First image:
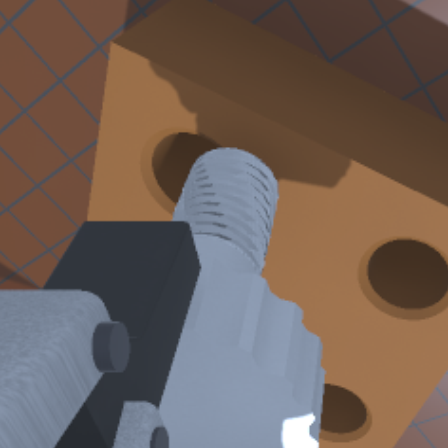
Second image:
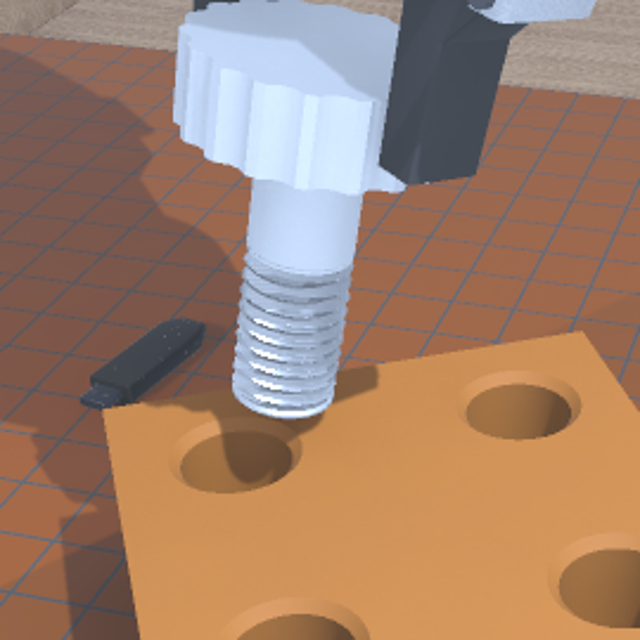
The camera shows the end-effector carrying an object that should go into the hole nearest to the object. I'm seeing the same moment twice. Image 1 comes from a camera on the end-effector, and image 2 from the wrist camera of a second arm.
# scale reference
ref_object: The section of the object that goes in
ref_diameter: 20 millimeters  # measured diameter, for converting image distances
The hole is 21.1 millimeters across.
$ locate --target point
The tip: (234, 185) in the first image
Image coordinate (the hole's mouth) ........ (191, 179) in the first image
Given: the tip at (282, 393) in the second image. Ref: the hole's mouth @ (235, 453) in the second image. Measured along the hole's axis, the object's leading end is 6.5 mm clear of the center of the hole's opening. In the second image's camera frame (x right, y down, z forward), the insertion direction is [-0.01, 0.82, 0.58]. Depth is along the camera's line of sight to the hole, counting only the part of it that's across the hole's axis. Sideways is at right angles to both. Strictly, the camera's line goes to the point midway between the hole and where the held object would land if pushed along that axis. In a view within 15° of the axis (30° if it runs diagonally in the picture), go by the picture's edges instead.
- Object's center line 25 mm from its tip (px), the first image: (214, 255)
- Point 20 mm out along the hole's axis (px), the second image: (223, 364)
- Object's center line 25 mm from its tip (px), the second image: (297, 278)
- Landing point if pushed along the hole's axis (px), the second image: (285, 421)
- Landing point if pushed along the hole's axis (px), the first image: (244, 172)
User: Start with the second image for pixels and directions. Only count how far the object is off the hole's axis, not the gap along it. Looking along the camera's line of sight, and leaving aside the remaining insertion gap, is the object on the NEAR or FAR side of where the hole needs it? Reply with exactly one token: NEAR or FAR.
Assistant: FAR
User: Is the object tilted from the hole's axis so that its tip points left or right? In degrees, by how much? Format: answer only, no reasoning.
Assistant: 11.1° left
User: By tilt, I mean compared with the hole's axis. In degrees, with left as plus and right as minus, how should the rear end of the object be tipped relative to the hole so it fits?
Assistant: +11.1°
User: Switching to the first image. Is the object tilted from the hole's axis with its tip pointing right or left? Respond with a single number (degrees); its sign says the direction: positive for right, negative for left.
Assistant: -10.8
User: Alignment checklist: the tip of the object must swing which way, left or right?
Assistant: right
